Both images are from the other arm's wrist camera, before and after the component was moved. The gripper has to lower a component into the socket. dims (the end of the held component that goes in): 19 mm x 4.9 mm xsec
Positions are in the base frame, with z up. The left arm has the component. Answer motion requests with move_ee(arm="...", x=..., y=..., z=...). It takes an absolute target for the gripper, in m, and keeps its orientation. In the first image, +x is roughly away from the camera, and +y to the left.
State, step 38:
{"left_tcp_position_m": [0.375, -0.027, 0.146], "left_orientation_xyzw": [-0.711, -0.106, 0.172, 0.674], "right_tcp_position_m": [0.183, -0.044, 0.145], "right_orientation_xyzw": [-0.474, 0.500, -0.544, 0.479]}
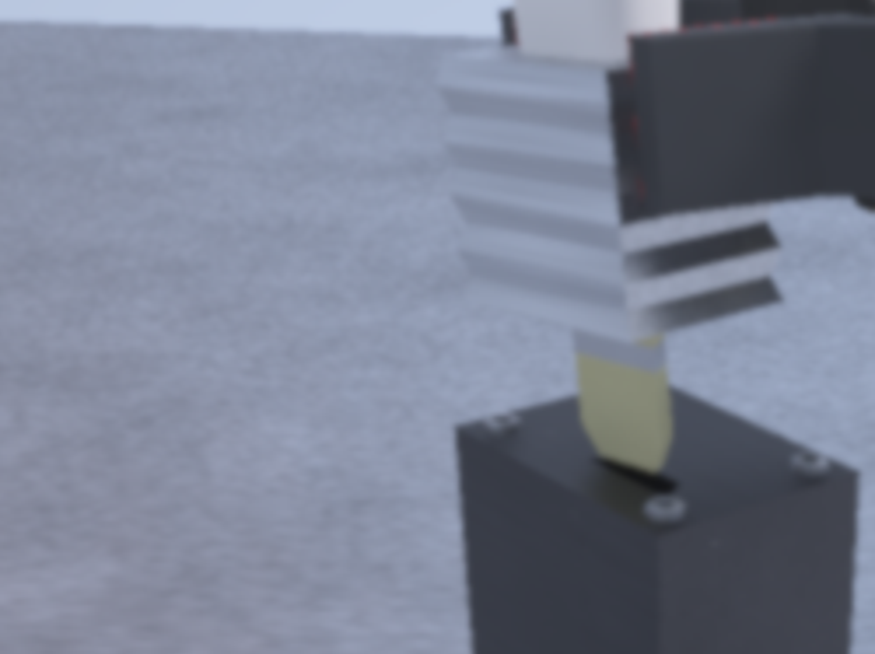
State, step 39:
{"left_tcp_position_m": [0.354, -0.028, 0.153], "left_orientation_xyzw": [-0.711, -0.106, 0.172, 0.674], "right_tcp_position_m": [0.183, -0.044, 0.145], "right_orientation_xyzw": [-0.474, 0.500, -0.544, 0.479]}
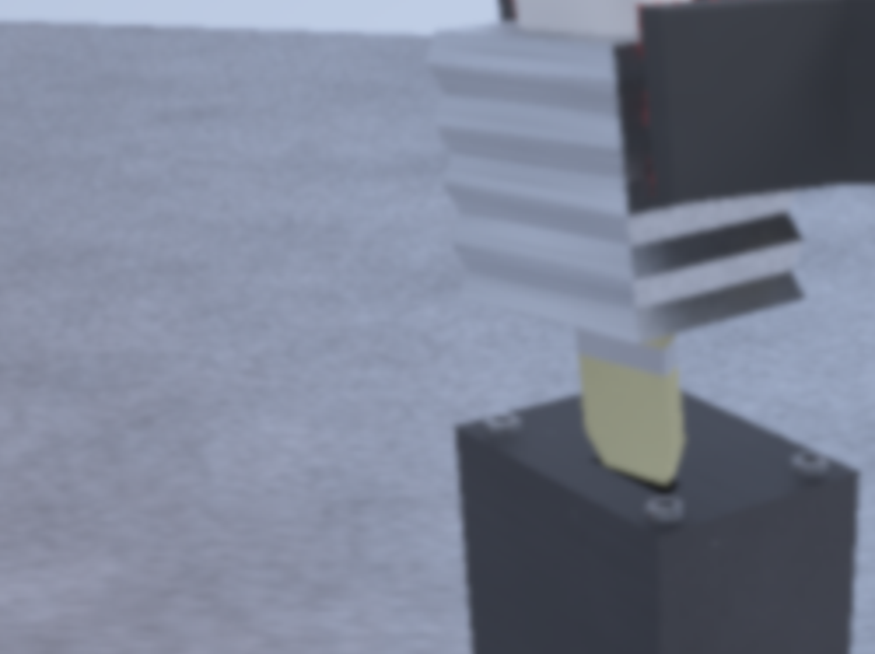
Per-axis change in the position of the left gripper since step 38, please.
[-0.021, -0.001, 0.007]

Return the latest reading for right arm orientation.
[-0.474, 0.500, -0.544, 0.479]
